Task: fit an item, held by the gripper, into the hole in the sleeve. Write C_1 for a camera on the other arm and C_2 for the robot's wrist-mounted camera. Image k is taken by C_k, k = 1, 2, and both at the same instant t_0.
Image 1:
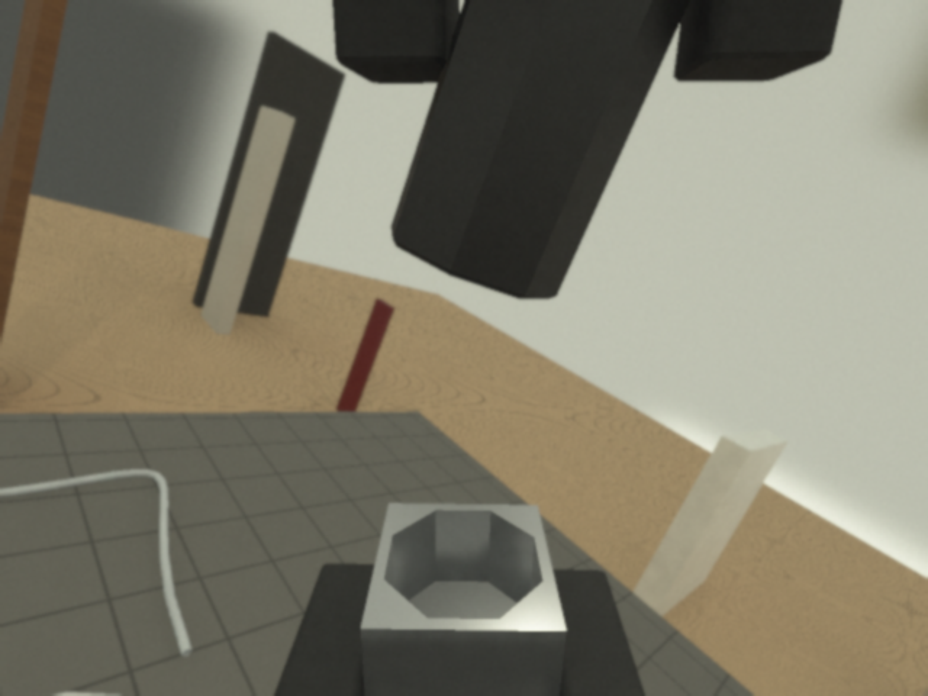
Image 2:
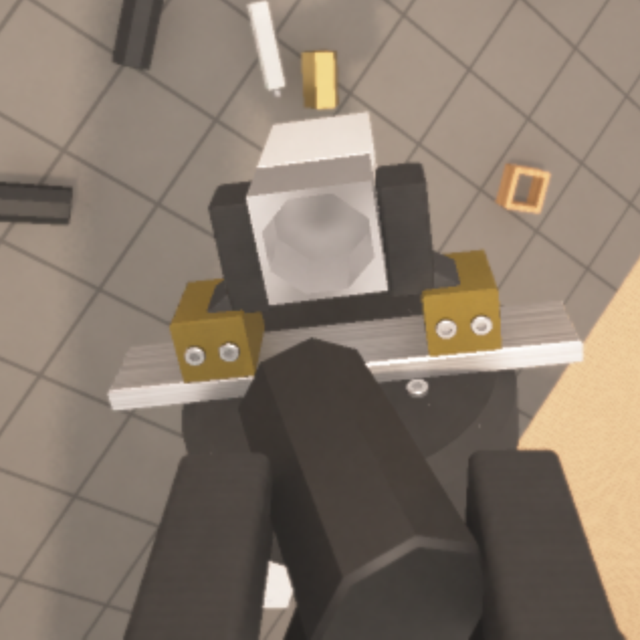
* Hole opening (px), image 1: (463, 556)
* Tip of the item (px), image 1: (470, 266)
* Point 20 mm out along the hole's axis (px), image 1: (466, 436)
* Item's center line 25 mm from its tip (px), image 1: (559, 34)
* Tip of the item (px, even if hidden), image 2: (306, 395)
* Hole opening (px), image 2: (318, 244)
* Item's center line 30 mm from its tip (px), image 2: (376, 552)
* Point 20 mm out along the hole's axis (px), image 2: (312, 295)
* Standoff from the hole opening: 43.8 mm
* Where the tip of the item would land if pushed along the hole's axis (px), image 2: (320, 257)
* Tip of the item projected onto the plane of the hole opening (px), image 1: (463, 571)
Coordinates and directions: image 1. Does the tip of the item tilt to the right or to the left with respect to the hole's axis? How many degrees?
Left, 19.7°
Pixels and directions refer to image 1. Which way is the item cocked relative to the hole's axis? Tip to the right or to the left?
Left
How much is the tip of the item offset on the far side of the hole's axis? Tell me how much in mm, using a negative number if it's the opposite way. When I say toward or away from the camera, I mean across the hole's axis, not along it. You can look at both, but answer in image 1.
-3.0
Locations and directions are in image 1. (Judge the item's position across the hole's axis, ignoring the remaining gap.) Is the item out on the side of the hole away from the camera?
No
